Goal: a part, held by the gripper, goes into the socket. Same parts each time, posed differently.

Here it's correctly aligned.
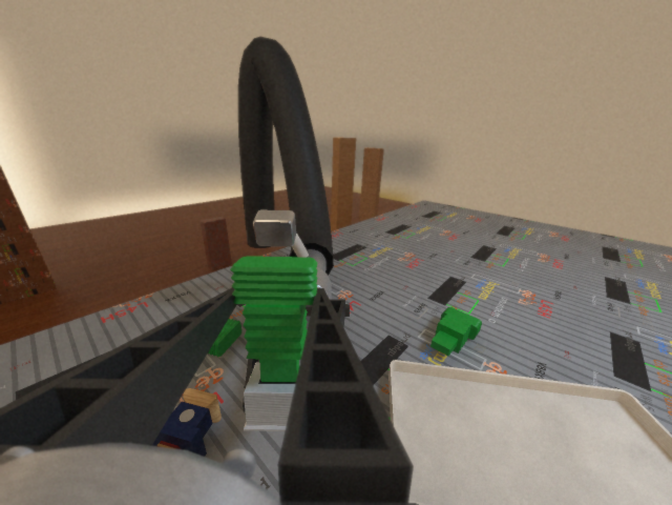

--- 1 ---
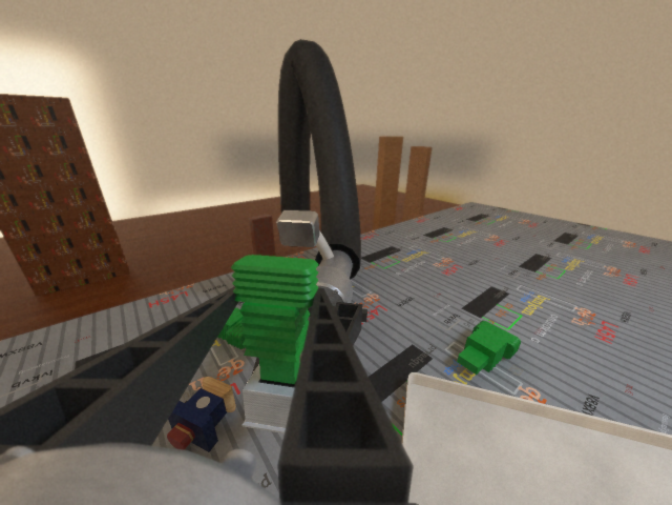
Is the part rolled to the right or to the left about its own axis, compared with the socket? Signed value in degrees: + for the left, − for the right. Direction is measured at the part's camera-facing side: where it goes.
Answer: 0
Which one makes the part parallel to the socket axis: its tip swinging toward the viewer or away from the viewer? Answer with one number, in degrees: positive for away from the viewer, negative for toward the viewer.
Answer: 0
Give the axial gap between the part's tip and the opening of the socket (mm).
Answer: 1.3 mm

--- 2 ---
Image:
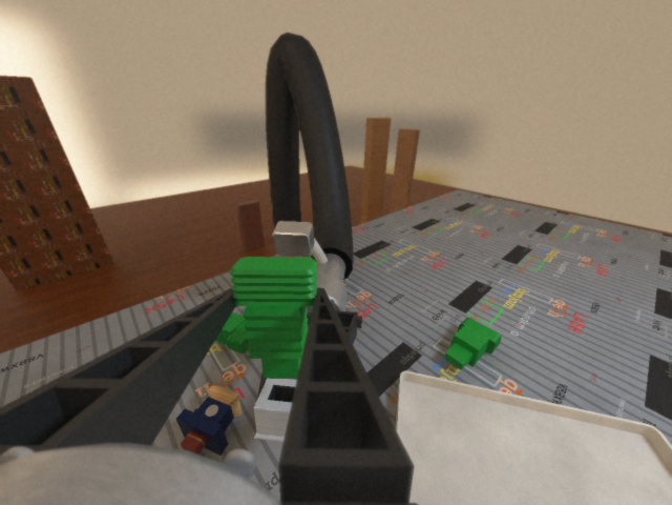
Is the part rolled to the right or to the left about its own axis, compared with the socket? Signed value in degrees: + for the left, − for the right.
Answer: -7
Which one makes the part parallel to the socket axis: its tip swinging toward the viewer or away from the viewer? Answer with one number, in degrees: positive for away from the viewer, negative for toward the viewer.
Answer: 1
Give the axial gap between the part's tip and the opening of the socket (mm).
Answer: 24.0 mm

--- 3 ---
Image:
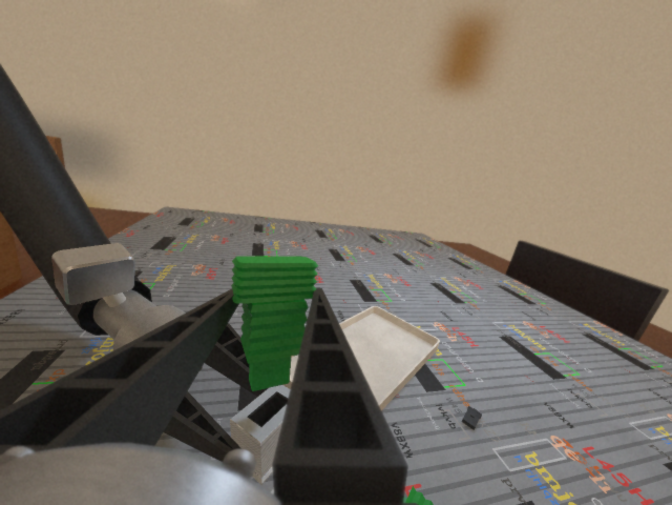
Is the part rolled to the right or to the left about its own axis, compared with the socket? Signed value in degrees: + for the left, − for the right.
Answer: 30
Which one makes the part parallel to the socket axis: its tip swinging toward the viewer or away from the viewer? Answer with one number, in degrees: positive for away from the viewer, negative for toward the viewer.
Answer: 5
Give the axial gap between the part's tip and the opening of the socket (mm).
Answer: 18.3 mm

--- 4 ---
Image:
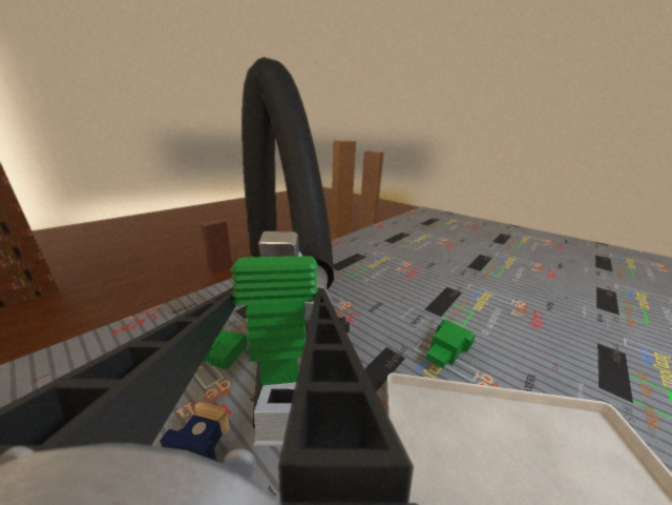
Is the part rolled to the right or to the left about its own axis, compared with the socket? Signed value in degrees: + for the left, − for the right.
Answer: -9
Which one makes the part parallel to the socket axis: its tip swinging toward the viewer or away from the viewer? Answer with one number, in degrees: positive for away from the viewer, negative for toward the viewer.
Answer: 2
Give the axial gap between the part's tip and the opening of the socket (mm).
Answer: 25.7 mm
